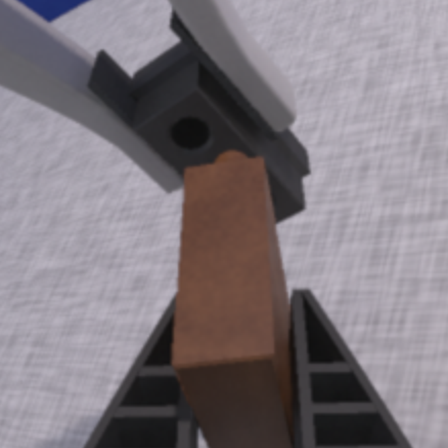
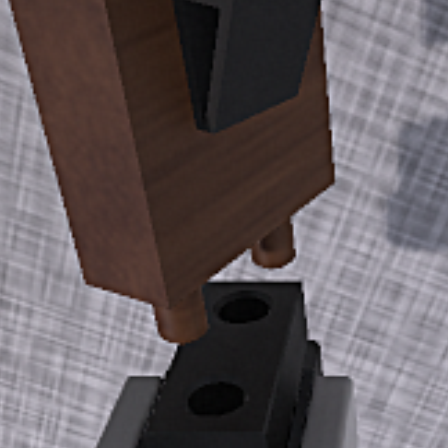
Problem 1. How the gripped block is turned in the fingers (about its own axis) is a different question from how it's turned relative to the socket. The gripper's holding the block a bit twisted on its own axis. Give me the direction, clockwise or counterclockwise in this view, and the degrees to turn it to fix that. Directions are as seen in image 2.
Clockwise, 9°
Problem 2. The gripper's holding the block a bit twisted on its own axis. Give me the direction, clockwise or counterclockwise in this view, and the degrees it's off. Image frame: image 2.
Counterclockwise, 9°
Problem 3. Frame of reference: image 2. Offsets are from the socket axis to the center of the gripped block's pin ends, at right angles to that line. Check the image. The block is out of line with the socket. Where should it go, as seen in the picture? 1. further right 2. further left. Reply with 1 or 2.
2
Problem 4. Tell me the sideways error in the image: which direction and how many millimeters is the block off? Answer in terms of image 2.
Right, 1.4 mm
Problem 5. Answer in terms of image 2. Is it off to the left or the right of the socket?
right
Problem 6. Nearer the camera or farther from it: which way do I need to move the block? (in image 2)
Nearer the camera.
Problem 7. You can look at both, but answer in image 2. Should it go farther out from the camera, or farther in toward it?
Farther in toward the camera, 5.6 mm.
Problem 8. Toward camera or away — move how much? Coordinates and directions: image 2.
5.6 mm toward the camera.
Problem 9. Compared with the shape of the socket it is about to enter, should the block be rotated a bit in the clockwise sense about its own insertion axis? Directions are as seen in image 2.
No
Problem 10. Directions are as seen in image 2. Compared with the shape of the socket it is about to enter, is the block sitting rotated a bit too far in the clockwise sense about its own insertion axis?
Yes
